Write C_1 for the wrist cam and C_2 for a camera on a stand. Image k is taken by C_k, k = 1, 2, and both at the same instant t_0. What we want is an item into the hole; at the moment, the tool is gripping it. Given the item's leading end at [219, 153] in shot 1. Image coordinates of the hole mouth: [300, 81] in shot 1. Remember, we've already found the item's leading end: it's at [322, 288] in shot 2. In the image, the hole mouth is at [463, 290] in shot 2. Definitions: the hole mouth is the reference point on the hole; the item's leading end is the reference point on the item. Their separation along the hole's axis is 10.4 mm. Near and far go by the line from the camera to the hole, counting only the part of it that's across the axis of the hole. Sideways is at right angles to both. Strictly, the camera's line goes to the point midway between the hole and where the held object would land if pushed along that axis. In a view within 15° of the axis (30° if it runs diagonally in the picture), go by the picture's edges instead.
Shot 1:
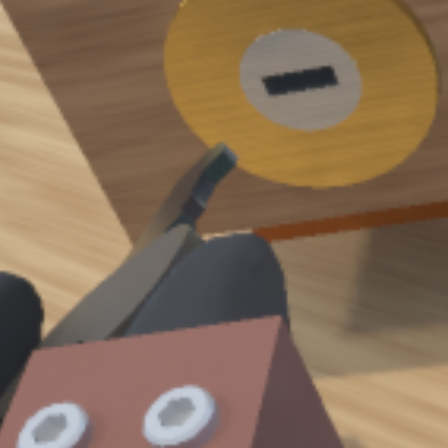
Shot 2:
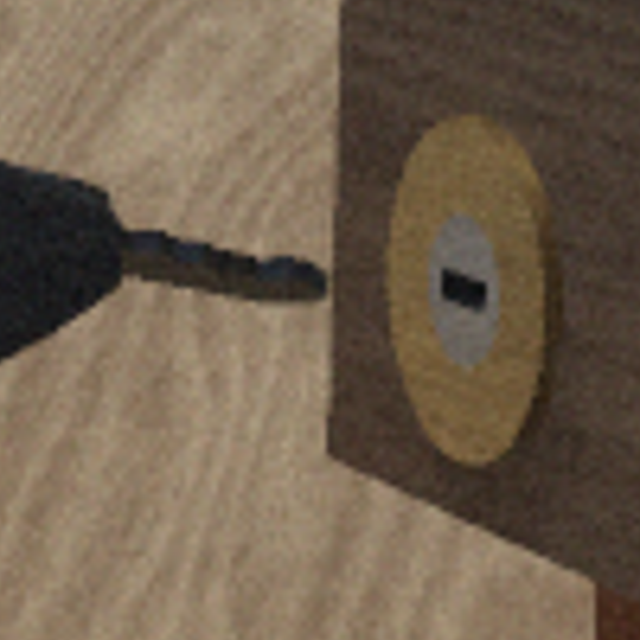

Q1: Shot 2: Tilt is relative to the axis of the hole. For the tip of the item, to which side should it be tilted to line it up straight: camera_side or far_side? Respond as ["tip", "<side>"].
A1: ["tip", "camera_side"]
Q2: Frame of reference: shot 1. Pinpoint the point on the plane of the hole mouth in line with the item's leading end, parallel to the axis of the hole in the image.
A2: [242, 95]
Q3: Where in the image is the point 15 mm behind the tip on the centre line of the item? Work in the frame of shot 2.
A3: [175, 259]
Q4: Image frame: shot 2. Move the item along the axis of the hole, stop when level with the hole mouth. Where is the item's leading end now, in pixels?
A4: [427, 283]
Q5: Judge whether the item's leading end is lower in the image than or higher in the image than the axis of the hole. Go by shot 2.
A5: Higher
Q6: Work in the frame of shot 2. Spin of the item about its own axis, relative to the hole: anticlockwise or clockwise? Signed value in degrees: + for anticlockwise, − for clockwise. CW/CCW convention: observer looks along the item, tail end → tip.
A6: 26.3
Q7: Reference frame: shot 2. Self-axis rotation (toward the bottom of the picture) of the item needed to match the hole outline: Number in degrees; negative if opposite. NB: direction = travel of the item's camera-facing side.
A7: 26.3
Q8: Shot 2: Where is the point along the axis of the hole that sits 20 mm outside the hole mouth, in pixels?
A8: [258, 300]
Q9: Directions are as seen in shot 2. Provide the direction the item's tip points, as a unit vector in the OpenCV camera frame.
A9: [0.87, 0.23, 0.43]
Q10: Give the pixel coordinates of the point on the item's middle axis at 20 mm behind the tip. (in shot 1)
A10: [158, 248]
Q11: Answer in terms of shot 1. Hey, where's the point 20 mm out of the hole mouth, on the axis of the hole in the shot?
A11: [260, 199]
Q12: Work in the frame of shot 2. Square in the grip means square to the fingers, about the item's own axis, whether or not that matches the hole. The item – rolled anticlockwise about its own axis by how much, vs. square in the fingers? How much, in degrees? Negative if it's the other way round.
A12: 26.8
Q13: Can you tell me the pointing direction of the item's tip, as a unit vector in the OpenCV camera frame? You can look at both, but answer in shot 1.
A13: [0.13, -0.39, 0.91]
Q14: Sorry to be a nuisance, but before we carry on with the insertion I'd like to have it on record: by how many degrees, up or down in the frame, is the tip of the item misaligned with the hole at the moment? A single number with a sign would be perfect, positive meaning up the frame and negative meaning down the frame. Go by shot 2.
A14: -12.1°
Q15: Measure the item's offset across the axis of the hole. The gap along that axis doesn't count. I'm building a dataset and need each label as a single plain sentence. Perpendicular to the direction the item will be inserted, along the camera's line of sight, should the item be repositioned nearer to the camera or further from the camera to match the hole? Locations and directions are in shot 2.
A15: It should be repositioned nearer to the camera.
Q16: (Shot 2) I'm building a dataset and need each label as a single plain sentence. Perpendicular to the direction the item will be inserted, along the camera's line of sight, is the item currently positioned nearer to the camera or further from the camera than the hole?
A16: It is positioned further from the camera.
